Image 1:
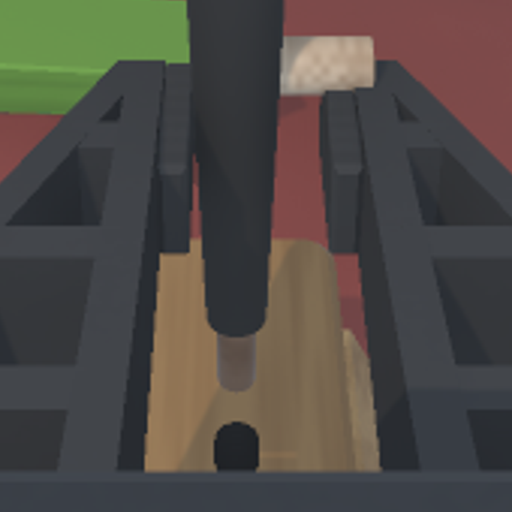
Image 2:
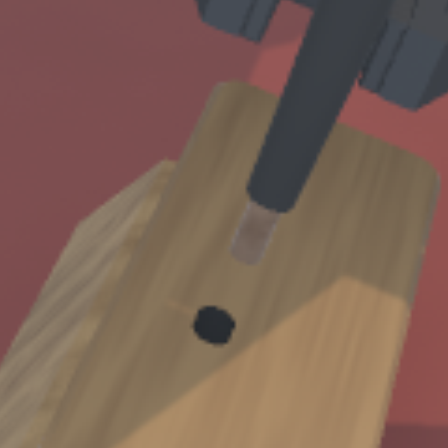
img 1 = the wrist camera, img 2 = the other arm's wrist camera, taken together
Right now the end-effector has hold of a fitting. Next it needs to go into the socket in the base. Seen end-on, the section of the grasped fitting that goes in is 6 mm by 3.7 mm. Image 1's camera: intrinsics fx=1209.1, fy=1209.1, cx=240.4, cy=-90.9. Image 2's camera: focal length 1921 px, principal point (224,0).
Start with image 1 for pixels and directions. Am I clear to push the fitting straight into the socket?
Yes. It's lined up and straight, so slide it straight in.
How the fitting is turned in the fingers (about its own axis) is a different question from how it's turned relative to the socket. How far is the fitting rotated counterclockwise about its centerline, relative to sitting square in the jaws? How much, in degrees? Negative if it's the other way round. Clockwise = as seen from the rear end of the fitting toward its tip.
0
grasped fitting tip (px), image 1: (236,368)
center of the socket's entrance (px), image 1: (236,450)
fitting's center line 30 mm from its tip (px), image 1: (236,114)
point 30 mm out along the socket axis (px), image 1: (236,218)
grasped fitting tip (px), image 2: (247,248)
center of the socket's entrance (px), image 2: (213,325)
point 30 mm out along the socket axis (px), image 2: (305,115)
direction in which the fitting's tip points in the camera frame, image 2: [-0.33, 0.82, 0.46]
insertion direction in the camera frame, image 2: [-0.33, 0.82, 0.46]
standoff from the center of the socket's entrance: 11.4 mm
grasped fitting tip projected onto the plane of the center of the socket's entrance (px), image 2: (213,325)
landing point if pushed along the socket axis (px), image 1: (236,450)
